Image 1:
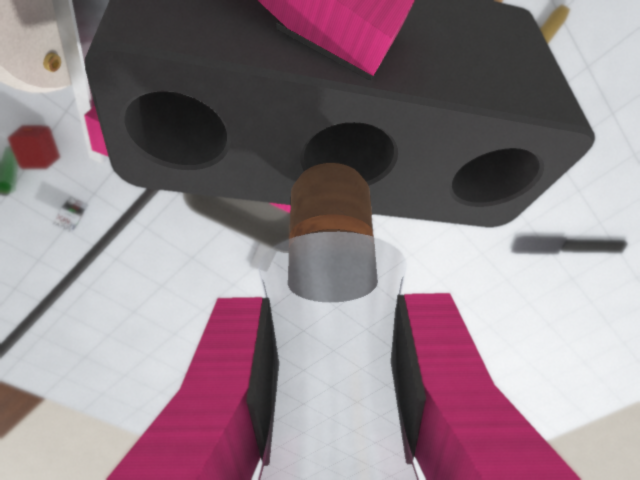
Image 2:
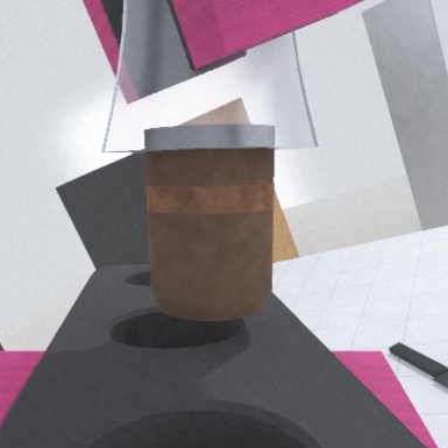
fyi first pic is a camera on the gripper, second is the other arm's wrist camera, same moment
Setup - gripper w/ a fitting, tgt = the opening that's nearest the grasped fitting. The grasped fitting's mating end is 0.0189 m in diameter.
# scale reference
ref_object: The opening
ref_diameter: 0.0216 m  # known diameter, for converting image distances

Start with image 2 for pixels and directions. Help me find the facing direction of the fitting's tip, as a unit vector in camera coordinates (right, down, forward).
[0.02, 0.97, 0.23]
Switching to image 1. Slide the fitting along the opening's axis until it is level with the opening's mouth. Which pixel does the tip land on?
(329, 173)
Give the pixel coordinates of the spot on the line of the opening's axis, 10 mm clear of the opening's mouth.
(352, 192)
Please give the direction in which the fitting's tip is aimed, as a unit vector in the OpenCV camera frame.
[-0.01, -0.85, 0.53]
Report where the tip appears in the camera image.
(330, 185)
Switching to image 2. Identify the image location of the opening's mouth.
(174, 323)
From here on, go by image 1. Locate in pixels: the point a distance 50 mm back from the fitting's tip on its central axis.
(335, 400)
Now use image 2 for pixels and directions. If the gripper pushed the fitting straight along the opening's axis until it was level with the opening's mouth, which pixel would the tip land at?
(211, 328)
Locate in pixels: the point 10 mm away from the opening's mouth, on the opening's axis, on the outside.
(172, 264)
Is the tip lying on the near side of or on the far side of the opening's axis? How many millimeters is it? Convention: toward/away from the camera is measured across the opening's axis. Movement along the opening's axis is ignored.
near side, 2.9 mm
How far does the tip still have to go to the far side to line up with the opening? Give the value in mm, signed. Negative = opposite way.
2.9
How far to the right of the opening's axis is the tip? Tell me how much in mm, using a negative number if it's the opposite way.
6.1
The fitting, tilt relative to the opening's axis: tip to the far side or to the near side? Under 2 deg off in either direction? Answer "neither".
neither
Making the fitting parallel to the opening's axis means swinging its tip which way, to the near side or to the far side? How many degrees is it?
near side, 1 deg
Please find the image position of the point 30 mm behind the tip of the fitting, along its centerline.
(208, 104)
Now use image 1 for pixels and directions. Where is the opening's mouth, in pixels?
(349, 159)
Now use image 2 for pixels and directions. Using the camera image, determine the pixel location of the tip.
(211, 305)
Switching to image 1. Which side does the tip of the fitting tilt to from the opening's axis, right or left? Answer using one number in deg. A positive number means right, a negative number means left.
1
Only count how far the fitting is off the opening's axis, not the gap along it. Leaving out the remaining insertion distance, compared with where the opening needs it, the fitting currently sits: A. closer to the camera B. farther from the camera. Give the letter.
B
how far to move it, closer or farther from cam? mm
closer, 4.5 mm
